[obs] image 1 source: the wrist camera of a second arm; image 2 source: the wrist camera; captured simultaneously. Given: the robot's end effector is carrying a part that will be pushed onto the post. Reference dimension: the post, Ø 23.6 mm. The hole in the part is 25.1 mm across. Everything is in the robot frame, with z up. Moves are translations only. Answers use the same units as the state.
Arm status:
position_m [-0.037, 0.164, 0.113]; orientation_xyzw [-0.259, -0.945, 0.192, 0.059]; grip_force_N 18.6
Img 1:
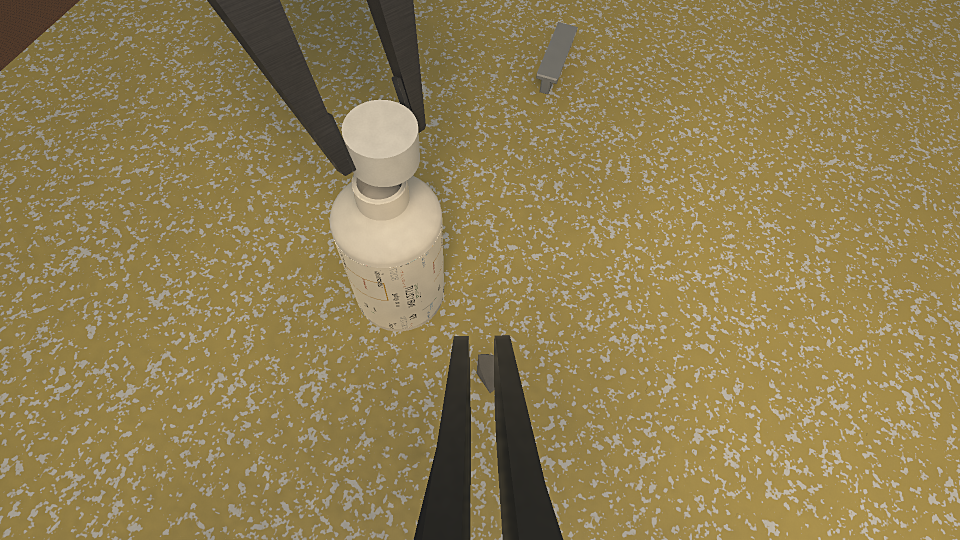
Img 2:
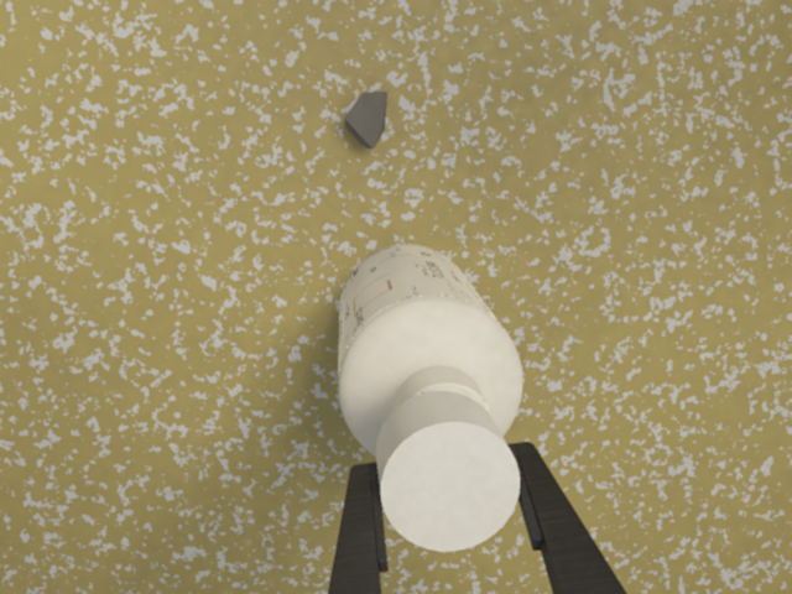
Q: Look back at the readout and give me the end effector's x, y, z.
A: [-0.037, 0.164, 0.113]

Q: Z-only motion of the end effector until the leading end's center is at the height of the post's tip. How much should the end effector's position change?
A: [0.000, 0.000, -0.013]

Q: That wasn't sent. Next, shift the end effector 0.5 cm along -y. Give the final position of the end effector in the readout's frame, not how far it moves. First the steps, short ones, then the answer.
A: Now at [-0.037, 0.164, 0.113]
Move by [0.000, -0.005, 0.000]
x: -0.037 + 0.000 = -0.037
y: 0.164 - 0.005 = 0.159
z: 0.113 + 0.000 = 0.113
=> [-0.037, 0.159, 0.113]
